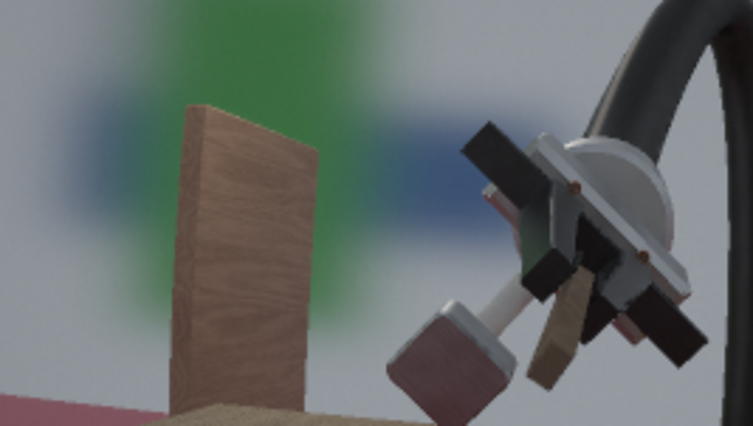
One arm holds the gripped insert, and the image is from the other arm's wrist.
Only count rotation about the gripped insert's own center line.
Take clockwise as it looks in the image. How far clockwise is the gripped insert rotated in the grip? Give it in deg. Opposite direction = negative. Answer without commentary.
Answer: -11
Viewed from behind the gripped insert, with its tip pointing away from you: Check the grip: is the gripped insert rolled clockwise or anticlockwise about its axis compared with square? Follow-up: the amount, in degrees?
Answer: 11° clockwise
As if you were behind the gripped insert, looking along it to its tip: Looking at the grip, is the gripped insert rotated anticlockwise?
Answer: no
